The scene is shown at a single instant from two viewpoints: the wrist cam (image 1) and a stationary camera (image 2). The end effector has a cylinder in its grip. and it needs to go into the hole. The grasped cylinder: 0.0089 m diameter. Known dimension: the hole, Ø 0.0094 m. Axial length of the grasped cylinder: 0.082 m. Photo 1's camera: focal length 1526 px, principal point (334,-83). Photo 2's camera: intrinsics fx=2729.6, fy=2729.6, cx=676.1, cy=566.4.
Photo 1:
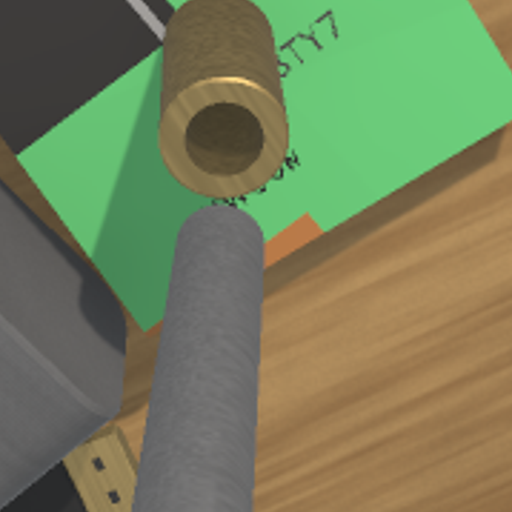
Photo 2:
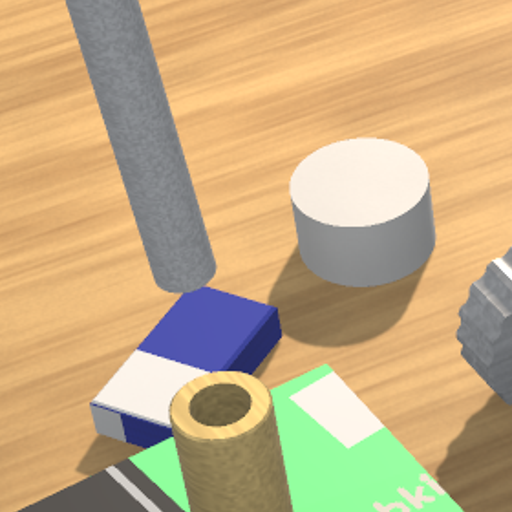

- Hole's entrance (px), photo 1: (224,139)
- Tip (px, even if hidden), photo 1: (220,243)
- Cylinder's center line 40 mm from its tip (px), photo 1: (194,487)
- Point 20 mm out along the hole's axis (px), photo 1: (228,213)
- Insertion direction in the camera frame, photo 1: [-0.09, -0.25, 0.96]
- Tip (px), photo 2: (186,274)
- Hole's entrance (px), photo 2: (220,404)
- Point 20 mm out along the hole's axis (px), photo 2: (199,303)
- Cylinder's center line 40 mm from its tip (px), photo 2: (116,46)
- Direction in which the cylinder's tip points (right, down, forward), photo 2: [0.09, 0.66, 0.74]
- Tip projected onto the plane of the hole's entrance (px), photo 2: (213,407)
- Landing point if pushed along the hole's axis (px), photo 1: (216,143)

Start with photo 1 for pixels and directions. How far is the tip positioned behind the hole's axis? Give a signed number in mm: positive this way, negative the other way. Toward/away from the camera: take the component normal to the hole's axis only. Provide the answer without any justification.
0.4

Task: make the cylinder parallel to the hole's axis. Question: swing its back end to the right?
Yes
